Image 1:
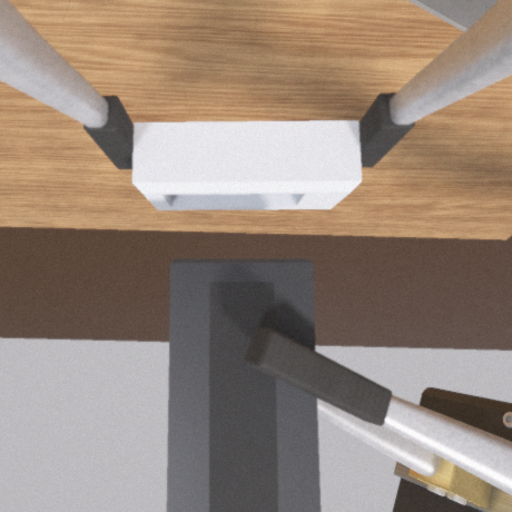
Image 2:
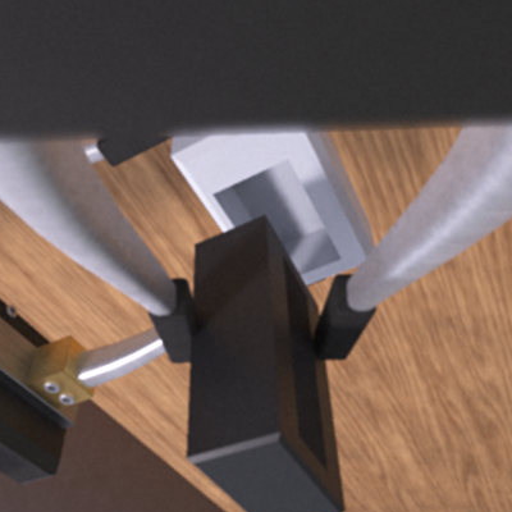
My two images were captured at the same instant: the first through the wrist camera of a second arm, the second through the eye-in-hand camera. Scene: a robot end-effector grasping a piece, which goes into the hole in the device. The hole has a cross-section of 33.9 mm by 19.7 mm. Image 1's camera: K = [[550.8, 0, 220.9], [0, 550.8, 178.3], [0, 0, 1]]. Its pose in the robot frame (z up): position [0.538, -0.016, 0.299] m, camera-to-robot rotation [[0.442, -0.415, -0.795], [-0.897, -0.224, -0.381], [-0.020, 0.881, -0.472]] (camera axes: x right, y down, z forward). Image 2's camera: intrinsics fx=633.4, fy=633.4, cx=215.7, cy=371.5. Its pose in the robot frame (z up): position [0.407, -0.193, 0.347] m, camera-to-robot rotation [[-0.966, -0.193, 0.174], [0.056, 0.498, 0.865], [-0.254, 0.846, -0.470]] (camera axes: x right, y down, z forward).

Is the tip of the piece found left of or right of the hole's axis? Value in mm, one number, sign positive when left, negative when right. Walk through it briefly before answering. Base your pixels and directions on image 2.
Tip at (259, 274), hole at (280, 228)
Gap along the axis ≈ 15.3 mm
Pushed straight in, it lands at (257, 232)
Its miss has a component of 22.5 px left
Scale that way ≈ 4.01 px/mm
Offset = 22.5 / 4.01 = 5.6 mm
Answer: +5.6

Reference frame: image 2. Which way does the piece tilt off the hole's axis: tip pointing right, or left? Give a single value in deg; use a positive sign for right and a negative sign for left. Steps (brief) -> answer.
Tip at (259, 274)
50 mm back along its center line: (269, 457)
If it were straight, that would be at (267, 457)
The difference has a component of 2.1 px right
At about 5.35 px/mm, that's 2.1 / 5.35 = 0.4 mm
Its tail end leans asin(0.4 / 50) = 0° that way
Answer: 0

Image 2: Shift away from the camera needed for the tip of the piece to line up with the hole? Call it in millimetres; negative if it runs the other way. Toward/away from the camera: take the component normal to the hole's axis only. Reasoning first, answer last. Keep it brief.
Image 2: tip at (259, 274), hole at (280, 228)
Image 1: tip at (240, 260), hole at (233, 200)
Let g be the gap along the axis, d the offset away from image 2's camera, and s the offset to the right in image 2
s ≈ -5.6 mm
In image 2 it looks 10.1 mm out along the axis: 0.63 g + 0.78 d + 0.02 s = 10.1
In image 1 it looks 14.2 mm out along the axis: 0.99 g - 0.06 d + 0.15 s = 14.2
Solving: g = 15.2 mm, d = 0.8 mm
Answer: -0.8

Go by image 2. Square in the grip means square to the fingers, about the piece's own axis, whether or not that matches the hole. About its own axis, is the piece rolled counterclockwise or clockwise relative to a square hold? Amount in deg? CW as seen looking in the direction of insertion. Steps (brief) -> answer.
Across its tip, its midline runs from (230, 285) to (290, 262)
Square in the fingers, that would run from (226, 275) to (292, 273)
So it's rolled about 26° counterclockwise
Answer: 26 deg counterclockwise

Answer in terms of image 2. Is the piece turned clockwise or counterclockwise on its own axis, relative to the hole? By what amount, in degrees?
1 deg clockwise

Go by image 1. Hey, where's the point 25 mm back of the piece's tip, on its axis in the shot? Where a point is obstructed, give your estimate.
(241, 371)

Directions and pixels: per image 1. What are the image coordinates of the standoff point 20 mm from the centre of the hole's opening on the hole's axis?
(234, 281)

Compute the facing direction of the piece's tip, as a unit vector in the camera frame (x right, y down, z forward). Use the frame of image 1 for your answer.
[0.00, -0.98, 0.19]

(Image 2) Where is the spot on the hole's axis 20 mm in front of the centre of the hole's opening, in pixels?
(284, 284)

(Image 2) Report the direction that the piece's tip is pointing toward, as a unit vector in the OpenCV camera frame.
[0.01, -0.78, 0.62]

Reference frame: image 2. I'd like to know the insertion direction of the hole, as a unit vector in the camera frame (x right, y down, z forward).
[0.01, -0.78, 0.62]

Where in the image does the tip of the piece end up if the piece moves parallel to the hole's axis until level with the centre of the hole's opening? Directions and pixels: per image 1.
(239, 197)

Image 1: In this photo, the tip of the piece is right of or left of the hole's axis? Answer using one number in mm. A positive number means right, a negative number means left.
+1.6
